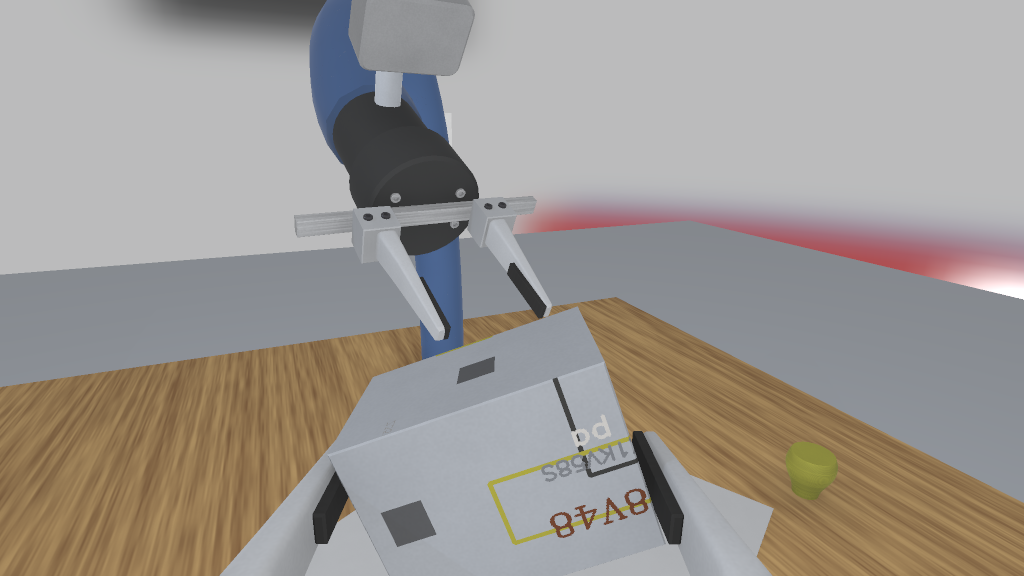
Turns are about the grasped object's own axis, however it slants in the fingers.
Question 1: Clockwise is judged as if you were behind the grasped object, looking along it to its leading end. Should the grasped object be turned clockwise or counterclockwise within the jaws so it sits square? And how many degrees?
Clockwise, 21 degrees
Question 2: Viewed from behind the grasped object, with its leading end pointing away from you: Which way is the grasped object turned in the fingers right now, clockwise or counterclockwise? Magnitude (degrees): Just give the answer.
Counterclockwise, 21 degrees
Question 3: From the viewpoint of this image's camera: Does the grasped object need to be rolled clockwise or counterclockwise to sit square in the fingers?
Clockwise
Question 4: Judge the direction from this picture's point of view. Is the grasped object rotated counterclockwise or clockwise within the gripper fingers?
Counterclockwise
